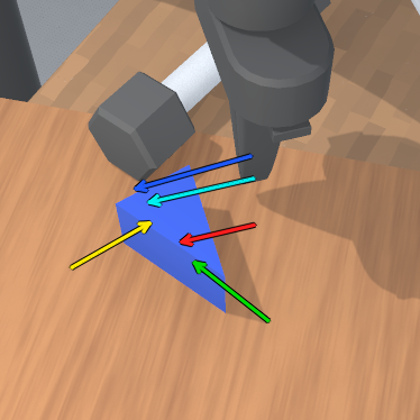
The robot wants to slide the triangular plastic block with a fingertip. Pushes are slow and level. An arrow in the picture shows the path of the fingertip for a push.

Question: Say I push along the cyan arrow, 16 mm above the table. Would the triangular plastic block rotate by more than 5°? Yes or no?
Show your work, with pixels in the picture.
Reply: The push goes from (253, 178) to (149, 202).
In the picture, it goes mostly left.
The center of mass is at (177, 233). Projected to the push's height, it's at (178, 237).
The push's line passes above the center of mass.
Pushing left, above the center of mass, turns it counterclockwise.
Answer: Yes
